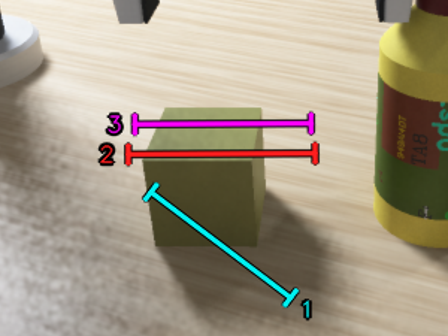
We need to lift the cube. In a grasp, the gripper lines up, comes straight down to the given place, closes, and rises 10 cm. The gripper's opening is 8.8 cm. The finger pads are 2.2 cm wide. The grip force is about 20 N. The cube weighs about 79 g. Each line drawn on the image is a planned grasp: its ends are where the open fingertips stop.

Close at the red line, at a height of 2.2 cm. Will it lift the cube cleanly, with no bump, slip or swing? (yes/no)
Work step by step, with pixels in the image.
Open fingertips: (128, 154) and (315, 153)
Way in: clear.
The fingers overlap it by 2.3 cm from their tips.
Width at the pads: 4.4 cm
Once gripped, the pads press on it head-on.
Weight: about 79 g
Center of mass: (209, 175), 1.8 cm horizontally from the middle of where it's gripped
The pads can hold that.
Answer: yes
